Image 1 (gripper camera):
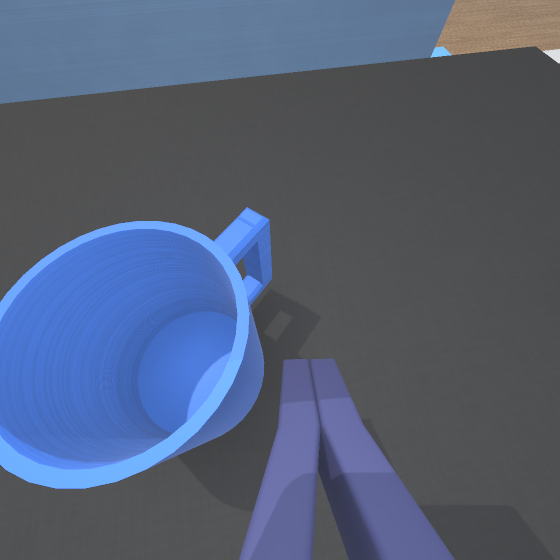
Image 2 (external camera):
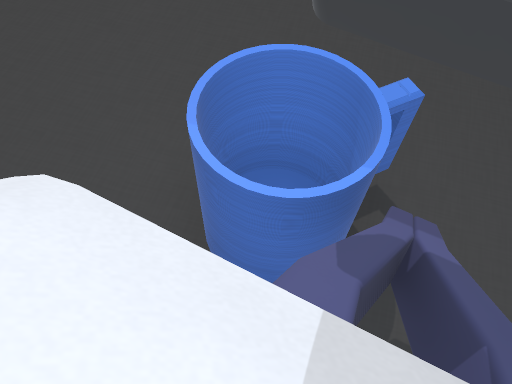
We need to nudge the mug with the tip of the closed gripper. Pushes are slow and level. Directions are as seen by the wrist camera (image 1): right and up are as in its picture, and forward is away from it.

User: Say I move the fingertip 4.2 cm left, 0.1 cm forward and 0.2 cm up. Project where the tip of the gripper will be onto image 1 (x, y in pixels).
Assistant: (192, 376)

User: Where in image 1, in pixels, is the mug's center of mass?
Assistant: (188, 345)

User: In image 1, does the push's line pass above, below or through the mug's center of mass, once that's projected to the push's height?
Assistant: Below it

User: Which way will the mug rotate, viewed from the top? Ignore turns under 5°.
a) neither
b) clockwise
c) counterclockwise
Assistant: b

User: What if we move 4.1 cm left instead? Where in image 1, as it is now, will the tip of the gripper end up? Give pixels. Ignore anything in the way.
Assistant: (193, 381)

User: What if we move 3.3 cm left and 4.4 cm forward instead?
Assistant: (237, 348)
